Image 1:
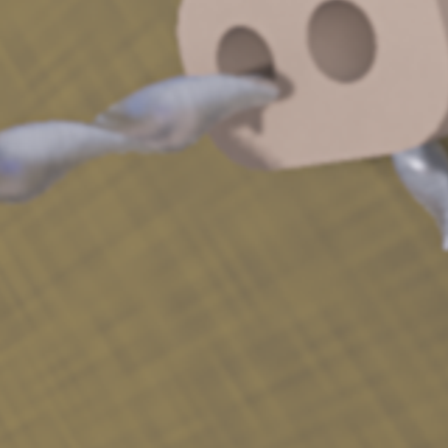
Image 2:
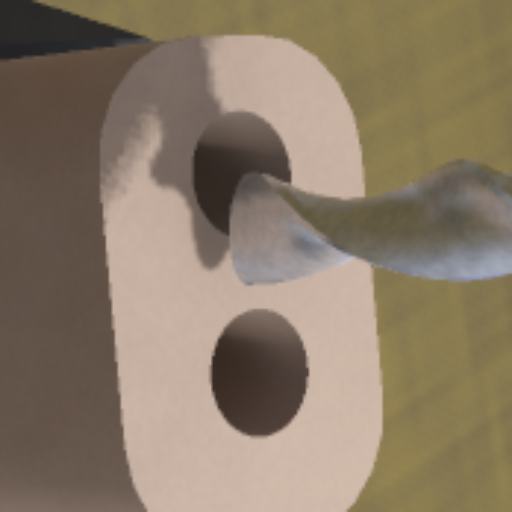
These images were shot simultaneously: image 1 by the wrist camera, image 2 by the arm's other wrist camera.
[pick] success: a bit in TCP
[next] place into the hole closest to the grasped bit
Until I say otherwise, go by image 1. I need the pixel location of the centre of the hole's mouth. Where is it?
(245, 64)

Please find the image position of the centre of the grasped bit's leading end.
(251, 90)

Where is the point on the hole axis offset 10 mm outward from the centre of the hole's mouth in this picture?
(184, 83)

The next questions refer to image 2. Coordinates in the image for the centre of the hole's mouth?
(242, 174)

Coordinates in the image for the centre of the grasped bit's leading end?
(248, 228)

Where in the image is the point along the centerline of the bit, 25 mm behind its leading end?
(474, 219)

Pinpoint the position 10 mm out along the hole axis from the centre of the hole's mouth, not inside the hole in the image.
(326, 168)

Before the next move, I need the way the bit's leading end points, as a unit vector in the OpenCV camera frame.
[-0.80, 0.02, 0.60]

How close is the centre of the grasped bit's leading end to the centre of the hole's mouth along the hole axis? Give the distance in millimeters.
3.9 mm

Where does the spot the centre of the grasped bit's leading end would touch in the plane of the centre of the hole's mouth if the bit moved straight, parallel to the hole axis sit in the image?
(216, 230)

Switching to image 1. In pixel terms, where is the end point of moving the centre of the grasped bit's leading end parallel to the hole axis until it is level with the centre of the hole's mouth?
(274, 83)

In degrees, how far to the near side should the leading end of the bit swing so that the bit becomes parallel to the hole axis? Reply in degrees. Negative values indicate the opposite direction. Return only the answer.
0

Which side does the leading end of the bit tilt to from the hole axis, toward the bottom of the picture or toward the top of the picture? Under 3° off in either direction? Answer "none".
none

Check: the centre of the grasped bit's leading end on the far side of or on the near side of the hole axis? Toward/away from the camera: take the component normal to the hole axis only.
Near side

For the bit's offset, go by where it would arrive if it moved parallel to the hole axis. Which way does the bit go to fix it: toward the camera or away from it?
Away from the camera, 4.1 mm.
